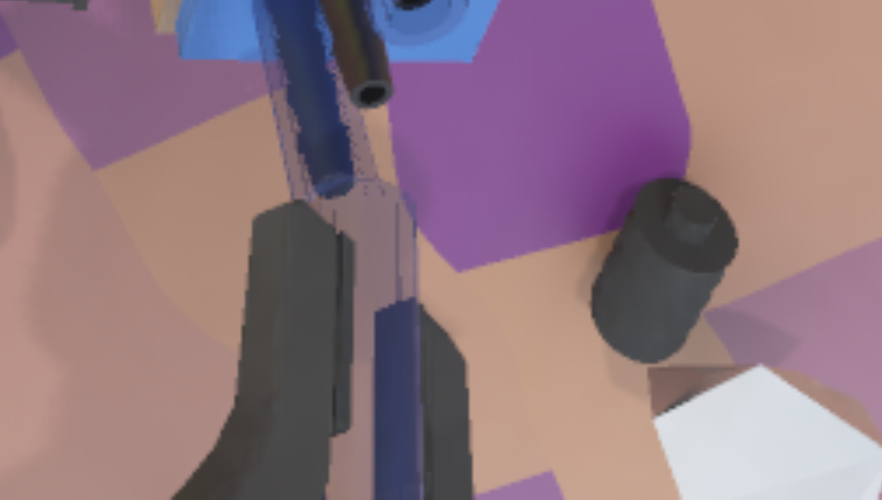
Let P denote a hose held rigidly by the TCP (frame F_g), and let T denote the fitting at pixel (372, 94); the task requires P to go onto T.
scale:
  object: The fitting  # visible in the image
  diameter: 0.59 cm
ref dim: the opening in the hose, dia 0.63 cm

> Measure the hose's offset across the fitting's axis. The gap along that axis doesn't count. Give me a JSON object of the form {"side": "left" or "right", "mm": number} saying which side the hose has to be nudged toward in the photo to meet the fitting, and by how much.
{"side": "right", "mm": 3.5}
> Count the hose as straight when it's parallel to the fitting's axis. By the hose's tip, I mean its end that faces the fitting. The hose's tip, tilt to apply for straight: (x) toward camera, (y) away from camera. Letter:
x
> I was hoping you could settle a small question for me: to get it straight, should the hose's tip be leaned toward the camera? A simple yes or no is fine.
Yes
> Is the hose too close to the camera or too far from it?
Too far
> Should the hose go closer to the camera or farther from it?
Closer
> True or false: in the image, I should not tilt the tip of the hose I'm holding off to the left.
False
